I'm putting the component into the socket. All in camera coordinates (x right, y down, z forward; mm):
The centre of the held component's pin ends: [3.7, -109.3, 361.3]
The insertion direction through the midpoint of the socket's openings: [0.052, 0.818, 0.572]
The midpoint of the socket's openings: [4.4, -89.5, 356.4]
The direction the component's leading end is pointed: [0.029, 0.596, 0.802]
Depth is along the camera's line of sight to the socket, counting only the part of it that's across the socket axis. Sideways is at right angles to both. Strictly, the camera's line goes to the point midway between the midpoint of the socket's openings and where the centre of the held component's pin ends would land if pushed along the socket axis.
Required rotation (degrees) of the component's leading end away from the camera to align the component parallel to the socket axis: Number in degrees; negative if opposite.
-18

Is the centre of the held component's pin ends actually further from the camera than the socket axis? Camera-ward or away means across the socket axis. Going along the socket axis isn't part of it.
Yes

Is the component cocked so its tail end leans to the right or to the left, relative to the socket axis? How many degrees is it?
1° right
